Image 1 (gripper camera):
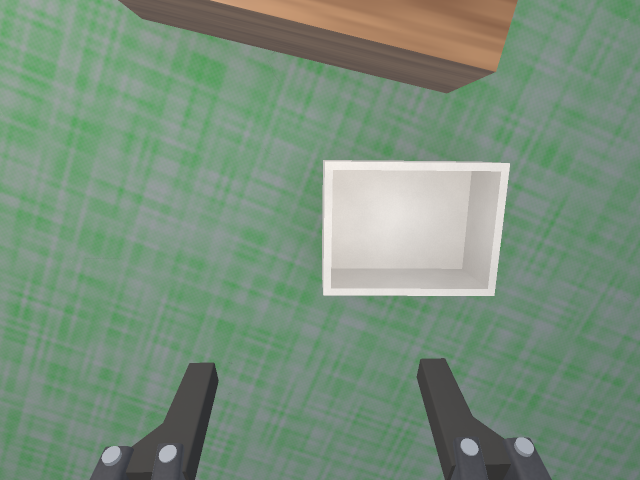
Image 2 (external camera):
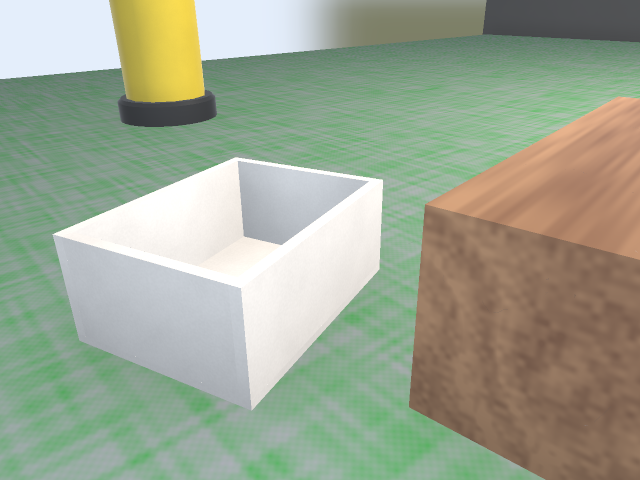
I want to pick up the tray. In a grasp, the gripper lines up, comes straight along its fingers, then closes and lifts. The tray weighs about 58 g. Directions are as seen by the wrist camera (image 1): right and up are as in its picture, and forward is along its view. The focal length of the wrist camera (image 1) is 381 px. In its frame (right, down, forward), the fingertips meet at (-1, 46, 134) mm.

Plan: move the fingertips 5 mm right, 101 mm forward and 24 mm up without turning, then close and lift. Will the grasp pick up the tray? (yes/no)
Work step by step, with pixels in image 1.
Open fingertips: (269, 275) and (384, 274)
Their height above the table: 7 mm
Way in: a finger hits the tray at (405, 287).
Answer: no
